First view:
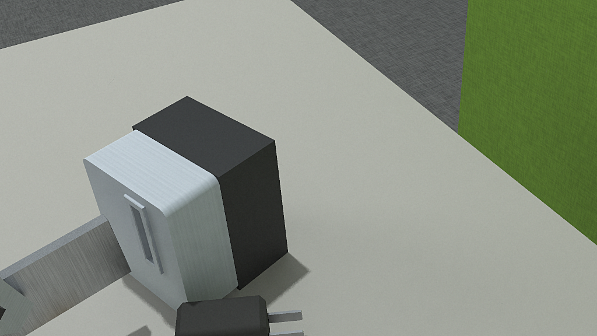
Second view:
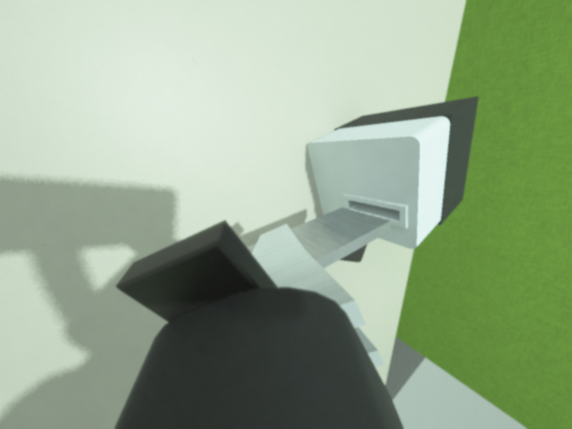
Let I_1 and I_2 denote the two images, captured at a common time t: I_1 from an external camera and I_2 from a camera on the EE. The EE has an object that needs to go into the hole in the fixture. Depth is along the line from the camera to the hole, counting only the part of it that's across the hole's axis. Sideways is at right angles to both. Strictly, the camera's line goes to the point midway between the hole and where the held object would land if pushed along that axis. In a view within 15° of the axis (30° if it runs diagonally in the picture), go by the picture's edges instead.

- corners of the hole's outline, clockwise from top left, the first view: [130, 205], [138, 211], [154, 265], [145, 259]
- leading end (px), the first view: [117, 243]
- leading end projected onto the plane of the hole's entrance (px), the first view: [138, 229]
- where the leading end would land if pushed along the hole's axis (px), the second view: [375, 208]
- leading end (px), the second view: [363, 217]
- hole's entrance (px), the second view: [371, 209]
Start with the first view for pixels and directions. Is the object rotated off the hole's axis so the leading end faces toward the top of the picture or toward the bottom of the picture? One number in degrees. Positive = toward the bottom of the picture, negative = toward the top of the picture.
3
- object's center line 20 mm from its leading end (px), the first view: [80, 264]
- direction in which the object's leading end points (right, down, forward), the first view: [0.79, -0.48, 0.38]
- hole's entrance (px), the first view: [142, 236]
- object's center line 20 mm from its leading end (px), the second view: [340, 228]
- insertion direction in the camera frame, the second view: [0.76, -0.50, 0.41]
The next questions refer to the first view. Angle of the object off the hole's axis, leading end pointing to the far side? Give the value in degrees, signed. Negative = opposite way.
-10
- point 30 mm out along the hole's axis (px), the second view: [342, 233]
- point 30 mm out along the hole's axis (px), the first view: [92, 270]
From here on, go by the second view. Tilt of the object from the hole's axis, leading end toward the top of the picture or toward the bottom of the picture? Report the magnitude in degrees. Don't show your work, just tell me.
down, 10 deg
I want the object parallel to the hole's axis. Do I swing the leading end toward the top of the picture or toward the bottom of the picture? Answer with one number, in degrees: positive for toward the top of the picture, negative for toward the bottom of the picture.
10
